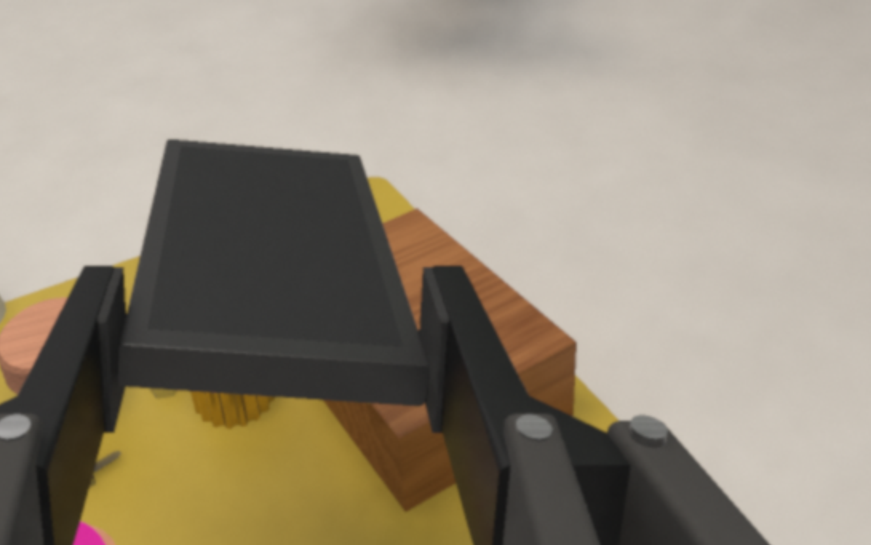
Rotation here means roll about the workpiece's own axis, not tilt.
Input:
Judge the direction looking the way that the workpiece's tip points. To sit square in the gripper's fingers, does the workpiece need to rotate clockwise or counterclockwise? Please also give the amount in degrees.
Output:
5.9 degrees counterclockwise

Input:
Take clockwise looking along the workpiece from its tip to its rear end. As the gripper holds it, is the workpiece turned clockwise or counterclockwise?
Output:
Counterclockwise

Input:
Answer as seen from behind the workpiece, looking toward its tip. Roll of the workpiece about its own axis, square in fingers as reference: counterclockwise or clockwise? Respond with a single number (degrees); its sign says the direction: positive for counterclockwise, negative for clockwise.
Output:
-5.9
